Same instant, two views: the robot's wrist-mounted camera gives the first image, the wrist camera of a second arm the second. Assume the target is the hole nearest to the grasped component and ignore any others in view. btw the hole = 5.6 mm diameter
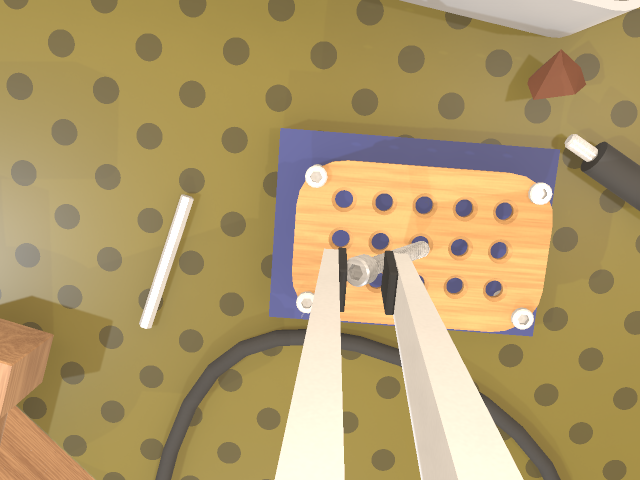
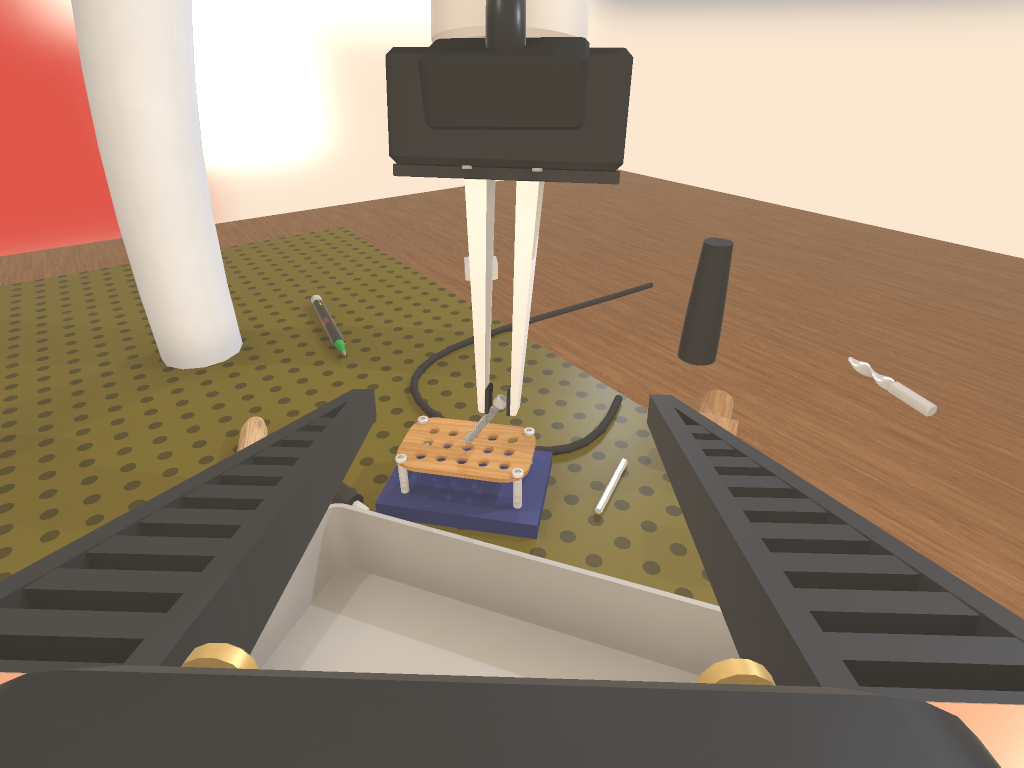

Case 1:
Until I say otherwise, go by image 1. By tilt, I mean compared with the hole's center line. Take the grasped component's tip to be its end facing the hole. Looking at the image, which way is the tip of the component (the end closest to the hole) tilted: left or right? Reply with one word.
right
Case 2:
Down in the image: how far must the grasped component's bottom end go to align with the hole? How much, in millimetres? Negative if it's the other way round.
-0.2
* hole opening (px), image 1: (420, 245)
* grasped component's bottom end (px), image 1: (422, 248)
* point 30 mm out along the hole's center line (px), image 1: (438, 267)
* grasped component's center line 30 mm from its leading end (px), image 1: (372, 266)
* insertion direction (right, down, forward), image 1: [0.01, -0.18, 0.98]
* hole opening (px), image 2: (467, 446)
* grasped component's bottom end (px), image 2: (467, 441)
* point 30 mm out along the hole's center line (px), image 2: (465, 404)
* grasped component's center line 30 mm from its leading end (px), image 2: (494, 408)
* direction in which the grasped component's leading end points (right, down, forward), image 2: [-0.57, 0.67, 0.48]
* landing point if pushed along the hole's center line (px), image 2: (467, 446)
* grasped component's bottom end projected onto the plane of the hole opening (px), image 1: (420, 246)
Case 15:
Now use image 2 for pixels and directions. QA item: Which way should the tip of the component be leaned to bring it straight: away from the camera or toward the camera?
The tip should be leaned 8° toward the camera.
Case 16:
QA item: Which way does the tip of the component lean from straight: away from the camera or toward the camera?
The tip leans 8° away from the camera.
